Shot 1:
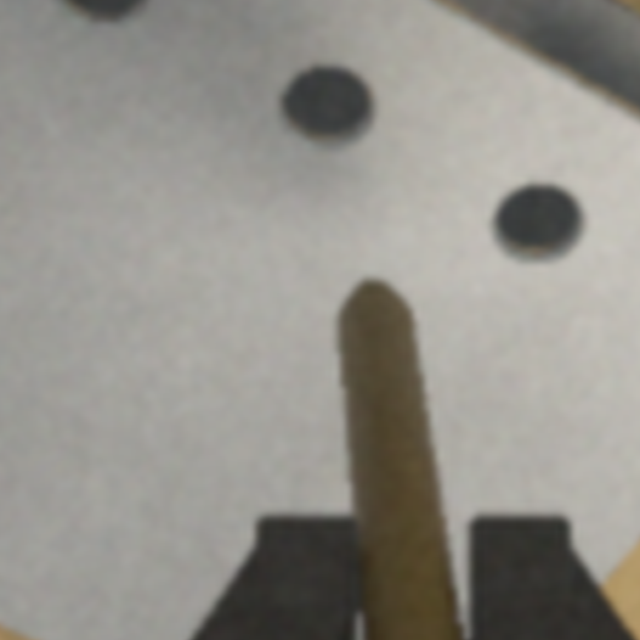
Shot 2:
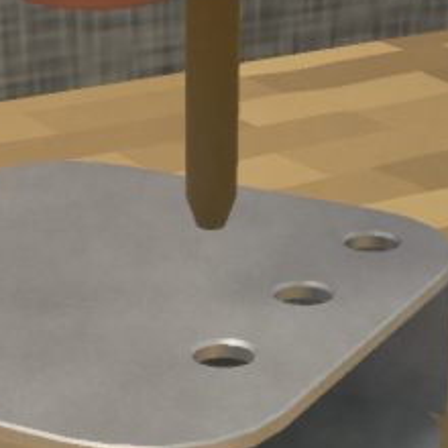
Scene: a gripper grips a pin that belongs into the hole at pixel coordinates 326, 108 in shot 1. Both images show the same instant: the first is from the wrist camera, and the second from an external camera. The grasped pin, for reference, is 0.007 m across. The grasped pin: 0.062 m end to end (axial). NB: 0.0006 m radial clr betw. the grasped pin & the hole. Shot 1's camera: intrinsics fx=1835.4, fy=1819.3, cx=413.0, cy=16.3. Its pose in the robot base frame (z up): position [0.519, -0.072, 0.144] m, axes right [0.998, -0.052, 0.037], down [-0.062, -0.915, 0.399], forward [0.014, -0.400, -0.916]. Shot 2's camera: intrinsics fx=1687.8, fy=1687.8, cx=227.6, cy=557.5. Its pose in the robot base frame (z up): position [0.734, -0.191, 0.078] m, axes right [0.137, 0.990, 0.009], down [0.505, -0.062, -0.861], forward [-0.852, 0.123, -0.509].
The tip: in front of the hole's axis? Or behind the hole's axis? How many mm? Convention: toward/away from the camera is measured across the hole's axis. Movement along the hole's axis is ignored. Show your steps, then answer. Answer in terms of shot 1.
Shot 1: tip at (371, 296), hole at (326, 108)
Shot 2: tip at (210, 224), hole at (303, 292)
Let g be the gap along the axis, d the offset away from shot 1's camera, and s the offset to the right in shot 1
s ≈ 4.0 mm
In shot 1 it looks 17.2 mm out along the axis: 0.44 g + 0.9 d - 0.02 s = 17.2
In shot 2 it looks 8.8 mm out along the axis: 0.93 g - 0.05 d - 0.36 s = 8.8
Solving: g = 11.7 mm, d = 13.5 mm
So: 13.5 mm behind
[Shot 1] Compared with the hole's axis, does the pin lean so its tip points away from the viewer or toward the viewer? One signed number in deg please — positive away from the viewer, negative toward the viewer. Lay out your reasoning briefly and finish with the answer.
Tip at (371, 296)
30 mm back along its center line: (397, 505)
If it were straight, that would be at (378, 507)
The difference has a component of 1.2 px toward the viewer
At about 10.56 px/mm, that's 1.2 / 10.56 = 0.1 mm
Its back end leans asin(0.1 / 30) = 0° that way
So: 0
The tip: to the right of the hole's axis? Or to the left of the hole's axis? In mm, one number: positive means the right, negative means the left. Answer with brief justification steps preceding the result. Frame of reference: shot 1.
Tip at (371, 296), hole at (326, 108)
Gap along the axis ≈ 11.7 mm
Pushed straight in, it lands at (369, 231)
Its miss has a component of 41.7 px to the right
Scale that way ≈ 10.49 px/mm
Offset = 41.7 / 10.49 = 4.0 mm
So: 4.0
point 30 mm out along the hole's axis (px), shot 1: (324, 276)
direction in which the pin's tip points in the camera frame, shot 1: [-0.09, -0.39, 0.91]
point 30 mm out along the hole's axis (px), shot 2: (310, 79)
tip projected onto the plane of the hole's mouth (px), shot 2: (210, 305)
